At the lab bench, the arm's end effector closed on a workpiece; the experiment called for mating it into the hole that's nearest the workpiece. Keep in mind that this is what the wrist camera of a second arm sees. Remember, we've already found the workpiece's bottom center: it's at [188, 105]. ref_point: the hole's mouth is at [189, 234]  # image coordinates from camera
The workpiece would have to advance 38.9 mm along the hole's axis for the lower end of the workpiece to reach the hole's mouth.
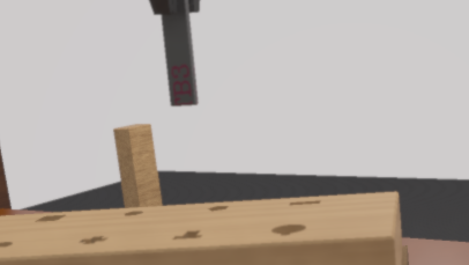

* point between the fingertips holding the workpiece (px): [177, 13]
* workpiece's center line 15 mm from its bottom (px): [182, 52]
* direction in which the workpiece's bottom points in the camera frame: [0.06, 0.98, 0.17]
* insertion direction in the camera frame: [0.08, 0.97, 0.22]
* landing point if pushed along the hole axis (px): [204, 233]
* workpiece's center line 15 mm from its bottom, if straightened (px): [181, 53]
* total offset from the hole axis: 0.0046 m
